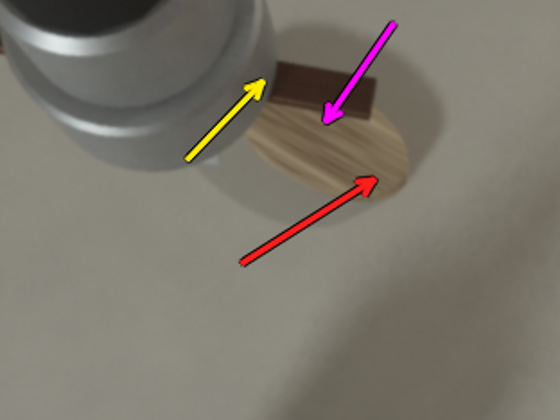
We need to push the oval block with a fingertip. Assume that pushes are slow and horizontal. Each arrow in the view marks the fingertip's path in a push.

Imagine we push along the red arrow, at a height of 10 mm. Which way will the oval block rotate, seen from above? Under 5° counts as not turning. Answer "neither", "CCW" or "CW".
CCW

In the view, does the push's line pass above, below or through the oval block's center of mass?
Below it

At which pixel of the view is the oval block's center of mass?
[318, 132]

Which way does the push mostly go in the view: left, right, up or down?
right

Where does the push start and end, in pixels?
From [243, 262] to [373, 180]
